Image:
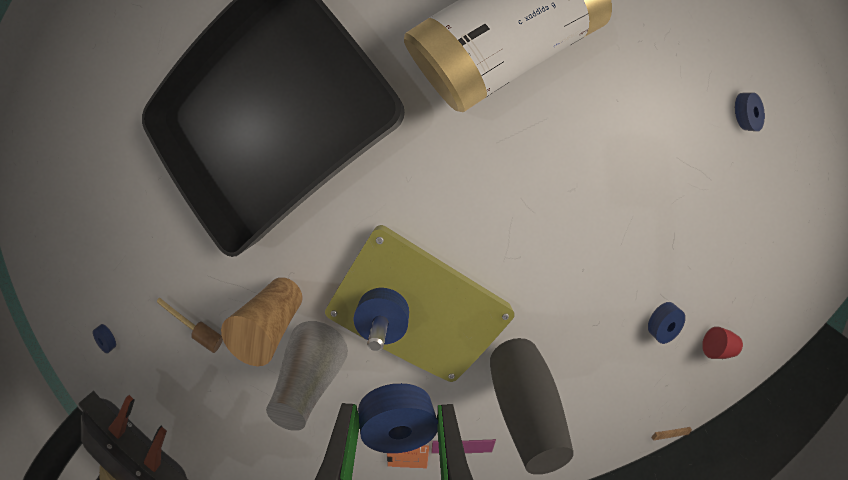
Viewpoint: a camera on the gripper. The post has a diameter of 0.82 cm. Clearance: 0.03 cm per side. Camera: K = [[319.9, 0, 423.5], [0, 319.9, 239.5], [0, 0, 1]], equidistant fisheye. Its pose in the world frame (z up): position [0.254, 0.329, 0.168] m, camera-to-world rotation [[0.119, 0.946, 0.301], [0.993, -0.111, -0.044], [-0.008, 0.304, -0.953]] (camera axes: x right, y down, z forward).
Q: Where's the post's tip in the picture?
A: (375, 345)

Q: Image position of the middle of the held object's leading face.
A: (395, 408)

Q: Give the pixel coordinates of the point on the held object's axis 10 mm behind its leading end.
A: (398, 426)

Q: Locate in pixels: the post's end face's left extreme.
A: (369, 344)

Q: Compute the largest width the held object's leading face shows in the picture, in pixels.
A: 73

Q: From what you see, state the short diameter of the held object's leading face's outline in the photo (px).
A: 46

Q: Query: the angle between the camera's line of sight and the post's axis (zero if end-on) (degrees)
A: 37.8

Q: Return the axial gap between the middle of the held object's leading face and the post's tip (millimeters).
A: 34.3

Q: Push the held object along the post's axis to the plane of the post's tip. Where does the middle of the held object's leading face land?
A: (400, 357)

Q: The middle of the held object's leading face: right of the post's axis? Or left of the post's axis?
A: Right

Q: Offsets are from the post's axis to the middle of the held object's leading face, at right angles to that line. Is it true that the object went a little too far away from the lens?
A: Yes

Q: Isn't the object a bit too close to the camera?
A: No

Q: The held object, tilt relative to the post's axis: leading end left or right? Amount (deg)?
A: 12.9° left

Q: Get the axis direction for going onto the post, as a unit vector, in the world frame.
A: [0.00, 0.00, -1.00]

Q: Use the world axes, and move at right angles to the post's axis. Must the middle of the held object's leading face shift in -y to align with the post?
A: Yes

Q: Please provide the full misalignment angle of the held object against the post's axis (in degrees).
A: 12.9
